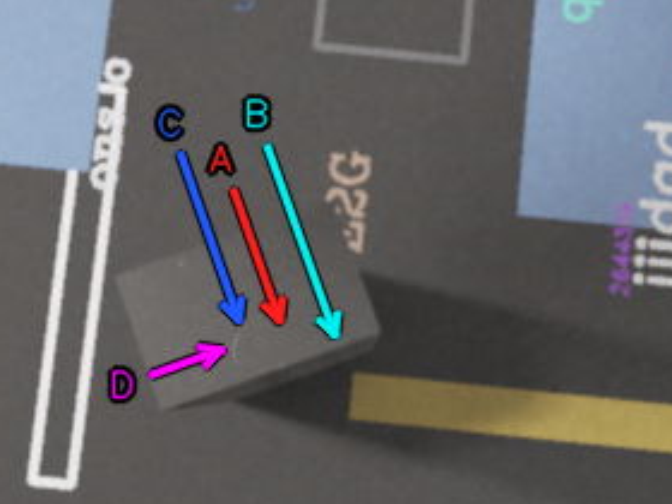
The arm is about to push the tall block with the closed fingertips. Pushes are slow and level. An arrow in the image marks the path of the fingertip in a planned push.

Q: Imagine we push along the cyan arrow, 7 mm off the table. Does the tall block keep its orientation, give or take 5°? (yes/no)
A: no
